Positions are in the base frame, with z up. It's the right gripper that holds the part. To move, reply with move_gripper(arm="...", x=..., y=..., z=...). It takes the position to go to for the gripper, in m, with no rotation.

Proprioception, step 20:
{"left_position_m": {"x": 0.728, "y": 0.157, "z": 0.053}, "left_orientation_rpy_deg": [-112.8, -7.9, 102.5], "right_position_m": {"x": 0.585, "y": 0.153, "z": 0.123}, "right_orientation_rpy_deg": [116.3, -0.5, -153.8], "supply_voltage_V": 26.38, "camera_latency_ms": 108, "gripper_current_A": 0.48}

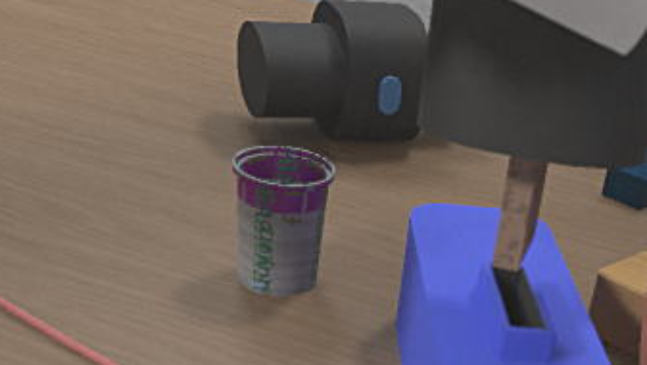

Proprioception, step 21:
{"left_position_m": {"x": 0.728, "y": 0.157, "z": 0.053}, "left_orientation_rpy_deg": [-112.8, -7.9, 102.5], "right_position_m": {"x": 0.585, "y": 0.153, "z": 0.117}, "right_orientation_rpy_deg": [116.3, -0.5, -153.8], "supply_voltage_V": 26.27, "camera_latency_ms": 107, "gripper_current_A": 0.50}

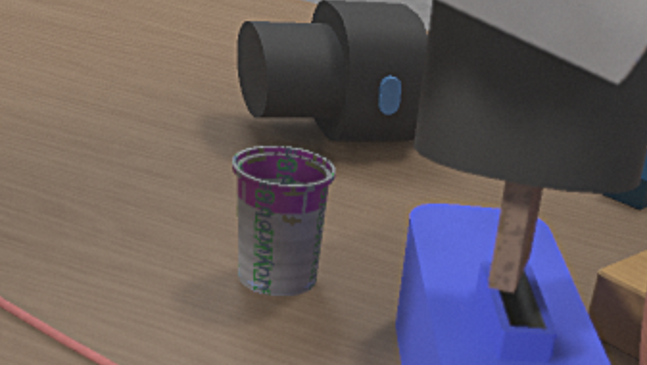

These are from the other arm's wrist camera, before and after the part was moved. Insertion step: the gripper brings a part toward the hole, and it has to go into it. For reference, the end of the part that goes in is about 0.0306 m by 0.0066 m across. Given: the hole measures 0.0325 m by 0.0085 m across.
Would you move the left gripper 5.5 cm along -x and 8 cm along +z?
move_gripper(arm="left", x=0.673, y=0.157, z=0.133)
